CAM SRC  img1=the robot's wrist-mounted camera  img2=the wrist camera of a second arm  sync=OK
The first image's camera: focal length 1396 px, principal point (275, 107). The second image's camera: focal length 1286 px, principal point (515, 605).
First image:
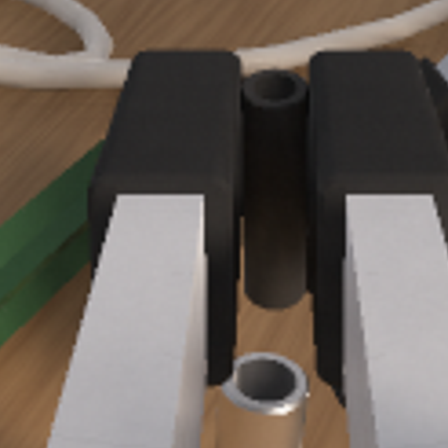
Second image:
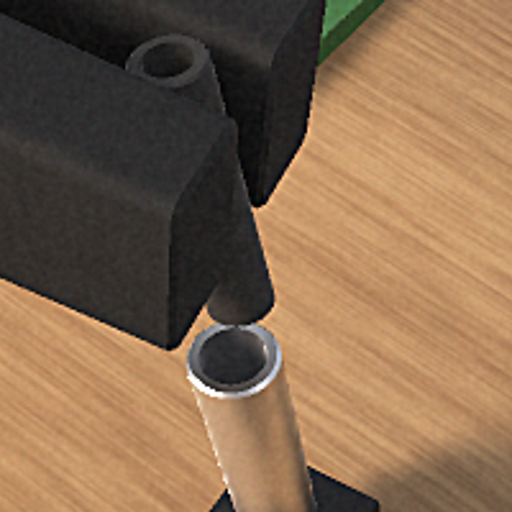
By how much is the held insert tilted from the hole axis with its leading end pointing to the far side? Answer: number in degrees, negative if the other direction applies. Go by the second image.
-7.5
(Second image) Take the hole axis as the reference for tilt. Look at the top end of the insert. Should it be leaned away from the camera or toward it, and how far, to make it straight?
Toward the camera, 7.5 degrees
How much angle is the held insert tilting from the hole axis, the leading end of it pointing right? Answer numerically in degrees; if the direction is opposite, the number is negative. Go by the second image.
1.6
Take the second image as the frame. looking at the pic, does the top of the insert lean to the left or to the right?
left
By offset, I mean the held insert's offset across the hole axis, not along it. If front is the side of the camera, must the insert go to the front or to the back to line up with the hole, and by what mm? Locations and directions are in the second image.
To the back, 1.7 mm.
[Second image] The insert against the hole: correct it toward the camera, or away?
away
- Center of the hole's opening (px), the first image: (265, 380)
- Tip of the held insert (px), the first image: (275, 288)
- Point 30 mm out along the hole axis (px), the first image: (292, 140)
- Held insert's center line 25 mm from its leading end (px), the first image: (275, 93)
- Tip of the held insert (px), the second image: (240, 301)
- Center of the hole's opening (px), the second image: (232, 356)
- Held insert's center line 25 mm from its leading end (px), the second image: (169, 67)
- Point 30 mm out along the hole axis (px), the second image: (169, 134)
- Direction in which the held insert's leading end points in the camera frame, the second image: [0.03, 0.51, 0.86]
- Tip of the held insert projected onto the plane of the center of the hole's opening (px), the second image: (257, 364)
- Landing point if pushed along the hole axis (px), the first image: (266, 363)
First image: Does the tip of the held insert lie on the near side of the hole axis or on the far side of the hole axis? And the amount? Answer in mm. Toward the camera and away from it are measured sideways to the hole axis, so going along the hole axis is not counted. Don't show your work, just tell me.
Far side, 2.7 mm
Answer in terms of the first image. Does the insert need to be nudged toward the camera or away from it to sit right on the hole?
Toward it
